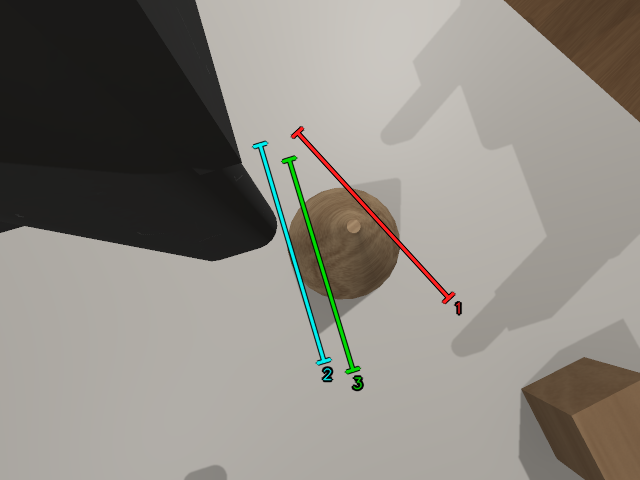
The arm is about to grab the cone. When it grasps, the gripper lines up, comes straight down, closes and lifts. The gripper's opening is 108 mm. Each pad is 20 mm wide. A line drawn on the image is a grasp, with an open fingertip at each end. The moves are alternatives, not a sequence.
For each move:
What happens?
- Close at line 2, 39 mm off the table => The fingers miss it, and close on air.
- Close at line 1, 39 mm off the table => It slips out of the fingers as they lift.
